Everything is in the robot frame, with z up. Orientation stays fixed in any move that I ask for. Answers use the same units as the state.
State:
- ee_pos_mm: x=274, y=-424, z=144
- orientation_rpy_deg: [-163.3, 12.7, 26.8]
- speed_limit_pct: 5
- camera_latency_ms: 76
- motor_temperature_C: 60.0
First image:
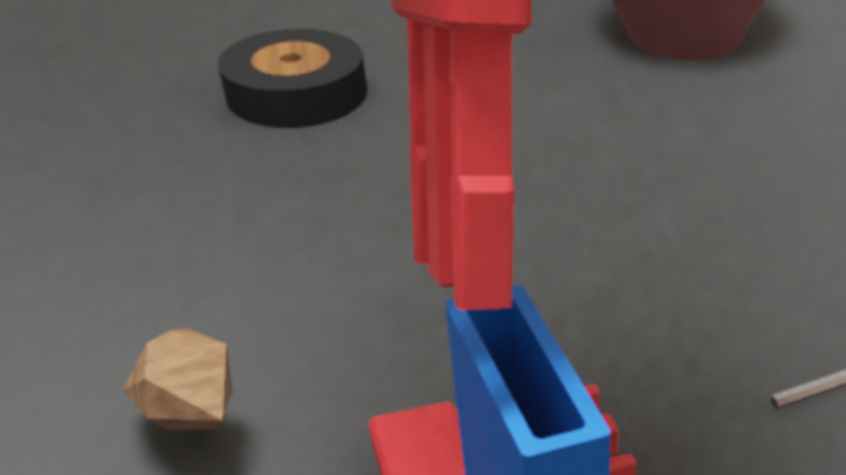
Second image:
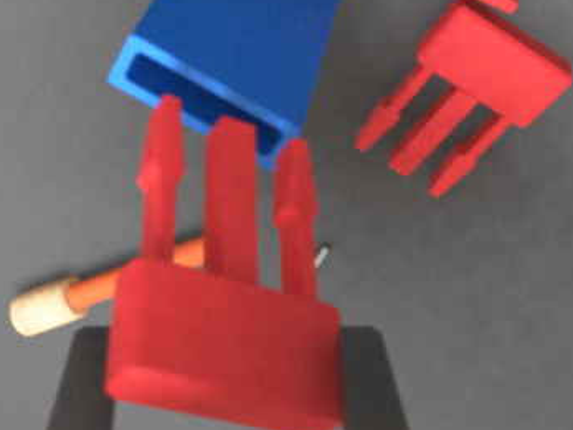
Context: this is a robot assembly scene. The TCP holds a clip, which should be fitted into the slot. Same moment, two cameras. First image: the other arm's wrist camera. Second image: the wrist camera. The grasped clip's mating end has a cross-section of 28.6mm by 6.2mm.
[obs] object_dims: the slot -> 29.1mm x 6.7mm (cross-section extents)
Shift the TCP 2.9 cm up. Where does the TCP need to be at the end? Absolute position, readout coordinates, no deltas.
x=274, y=-424, z=173

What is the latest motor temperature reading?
60.0 C
